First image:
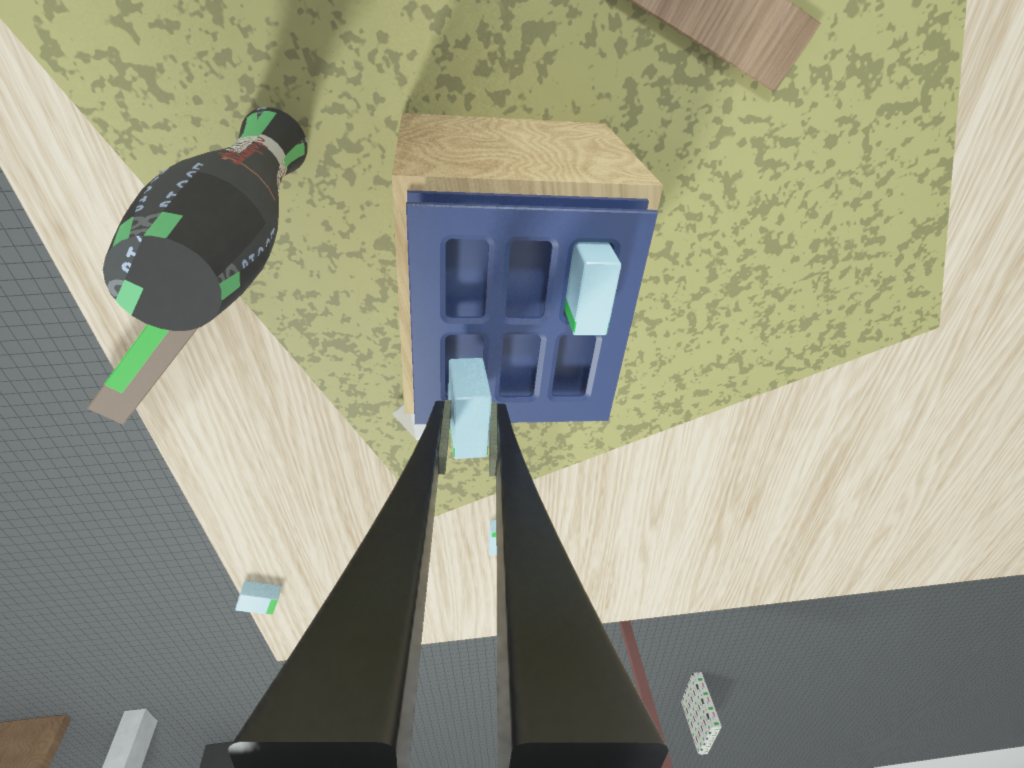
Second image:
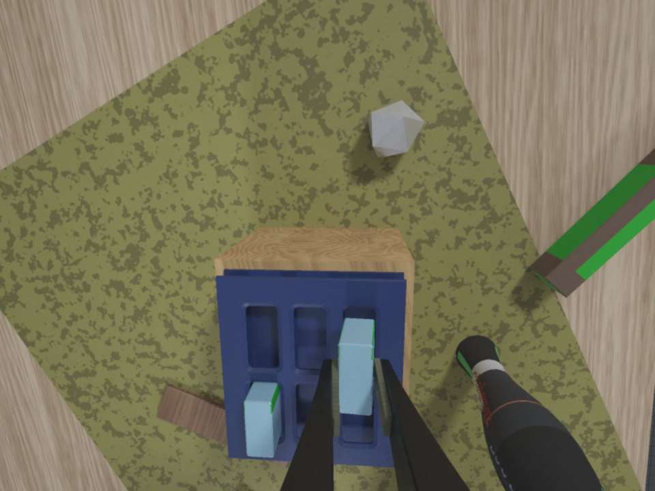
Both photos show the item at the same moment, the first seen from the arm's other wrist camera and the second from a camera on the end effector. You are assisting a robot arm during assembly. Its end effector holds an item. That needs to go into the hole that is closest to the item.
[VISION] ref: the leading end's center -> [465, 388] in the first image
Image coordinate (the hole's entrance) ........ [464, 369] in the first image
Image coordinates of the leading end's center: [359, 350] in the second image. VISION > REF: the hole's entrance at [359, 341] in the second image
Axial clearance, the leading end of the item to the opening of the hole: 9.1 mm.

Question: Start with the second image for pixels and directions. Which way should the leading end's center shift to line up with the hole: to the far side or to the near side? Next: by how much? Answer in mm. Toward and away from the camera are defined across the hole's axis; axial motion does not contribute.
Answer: 1 mm to the far side

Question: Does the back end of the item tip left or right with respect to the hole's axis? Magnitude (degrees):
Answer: 3 degrees left

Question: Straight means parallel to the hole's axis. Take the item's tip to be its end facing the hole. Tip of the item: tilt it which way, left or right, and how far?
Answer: 3° to the left

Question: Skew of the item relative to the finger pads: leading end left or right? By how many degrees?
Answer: 8 degrees right
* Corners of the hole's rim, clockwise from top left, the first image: [445, 336], [484, 336], [481, 399], [445, 399]
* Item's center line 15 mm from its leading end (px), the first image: [470, 417]
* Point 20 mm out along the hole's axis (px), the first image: [466, 406]
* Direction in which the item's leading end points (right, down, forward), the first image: [-0.17, -0.61, 0.77]
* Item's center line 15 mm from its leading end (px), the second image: [356, 371]
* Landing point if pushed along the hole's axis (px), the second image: [359, 338]
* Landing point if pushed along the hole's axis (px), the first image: [463, 372]
